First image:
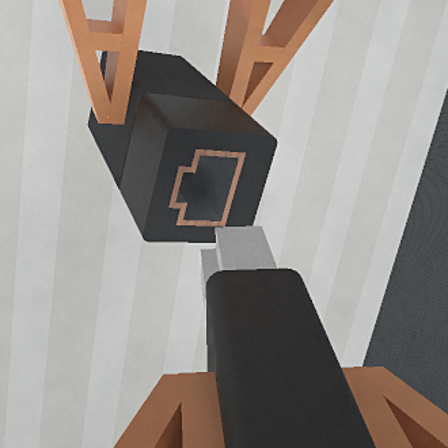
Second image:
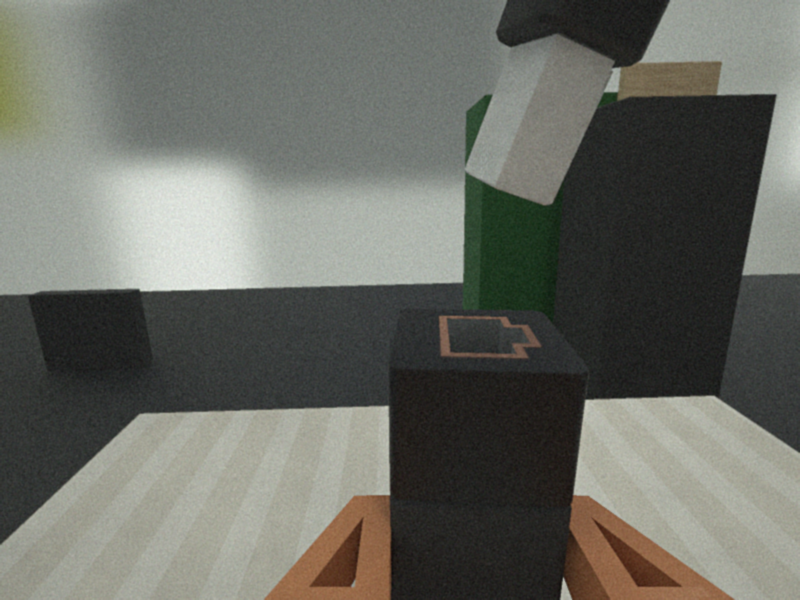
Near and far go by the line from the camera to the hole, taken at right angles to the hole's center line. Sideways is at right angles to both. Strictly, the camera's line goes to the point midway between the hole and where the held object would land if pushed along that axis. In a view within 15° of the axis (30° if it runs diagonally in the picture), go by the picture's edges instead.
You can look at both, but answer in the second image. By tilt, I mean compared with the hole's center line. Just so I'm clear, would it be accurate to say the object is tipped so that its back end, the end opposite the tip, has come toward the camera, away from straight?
Yes

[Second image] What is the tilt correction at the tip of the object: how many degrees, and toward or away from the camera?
2° toward the camera

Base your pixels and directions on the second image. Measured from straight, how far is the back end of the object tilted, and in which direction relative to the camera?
2°, toward the camera

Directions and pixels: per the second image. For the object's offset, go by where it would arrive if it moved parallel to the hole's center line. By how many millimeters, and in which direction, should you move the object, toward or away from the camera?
2.7 mm toward the camera

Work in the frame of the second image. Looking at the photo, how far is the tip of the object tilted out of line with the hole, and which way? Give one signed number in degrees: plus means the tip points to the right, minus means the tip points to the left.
-20°

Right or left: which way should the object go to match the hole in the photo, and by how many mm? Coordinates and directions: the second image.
Left, 2.0 mm
